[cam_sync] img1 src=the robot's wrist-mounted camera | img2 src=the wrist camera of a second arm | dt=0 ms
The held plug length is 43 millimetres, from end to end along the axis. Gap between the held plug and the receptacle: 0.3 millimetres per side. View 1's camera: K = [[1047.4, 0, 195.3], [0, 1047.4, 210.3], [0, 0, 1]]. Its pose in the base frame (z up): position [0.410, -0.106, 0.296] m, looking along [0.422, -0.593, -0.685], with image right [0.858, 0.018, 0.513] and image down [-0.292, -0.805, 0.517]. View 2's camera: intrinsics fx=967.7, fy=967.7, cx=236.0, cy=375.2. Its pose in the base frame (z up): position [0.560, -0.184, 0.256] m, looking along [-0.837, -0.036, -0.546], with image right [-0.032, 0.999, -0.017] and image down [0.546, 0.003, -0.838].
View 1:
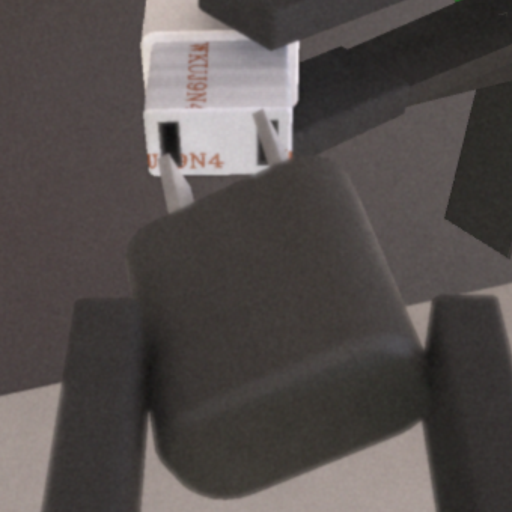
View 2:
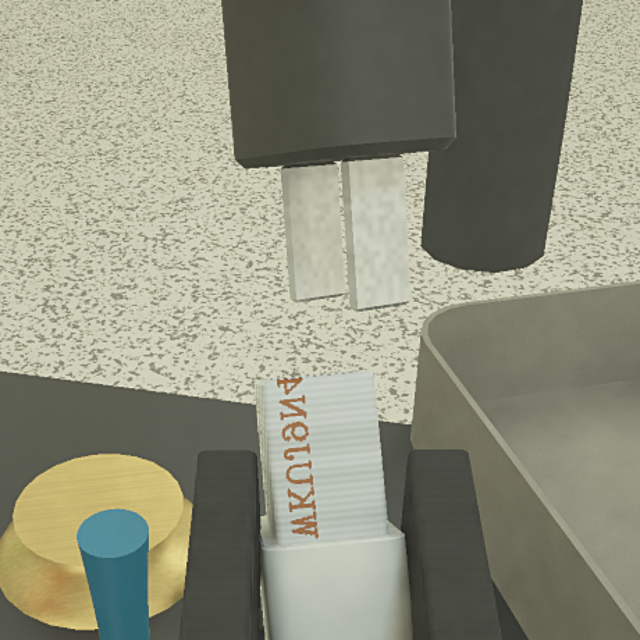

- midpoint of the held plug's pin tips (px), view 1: (219, 149)
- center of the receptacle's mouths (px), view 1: (218, 143)
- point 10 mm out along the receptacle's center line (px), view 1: (217, 194)
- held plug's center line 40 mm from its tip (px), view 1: (293, 408)
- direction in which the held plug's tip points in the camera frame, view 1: [-0.16, -0.65, 0.74]
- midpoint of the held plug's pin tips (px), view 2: (347, 303)
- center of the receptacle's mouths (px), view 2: (308, 375)
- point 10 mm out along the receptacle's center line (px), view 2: (299, 282)
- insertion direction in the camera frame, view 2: [0.10, 1.00, 0.00]
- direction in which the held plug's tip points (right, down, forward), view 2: [0.09, 0.98, 0.19]
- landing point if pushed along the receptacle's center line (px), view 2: (354, 371)
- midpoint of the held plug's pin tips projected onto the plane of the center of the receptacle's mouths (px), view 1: (220, 113)
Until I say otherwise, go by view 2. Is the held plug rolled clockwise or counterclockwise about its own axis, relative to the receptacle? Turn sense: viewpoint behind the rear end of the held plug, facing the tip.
counterclockwise
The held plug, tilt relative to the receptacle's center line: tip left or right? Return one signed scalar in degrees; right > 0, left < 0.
-2
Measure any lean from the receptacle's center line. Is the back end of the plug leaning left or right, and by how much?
Right, 2°
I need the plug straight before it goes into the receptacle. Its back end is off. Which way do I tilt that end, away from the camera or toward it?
Away from the camera.
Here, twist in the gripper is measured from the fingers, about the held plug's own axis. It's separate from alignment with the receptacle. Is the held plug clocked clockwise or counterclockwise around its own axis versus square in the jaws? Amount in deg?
counterclockwise, 22°
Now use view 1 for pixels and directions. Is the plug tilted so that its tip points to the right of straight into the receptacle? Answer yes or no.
no
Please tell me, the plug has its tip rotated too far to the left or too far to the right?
Too far to the left.
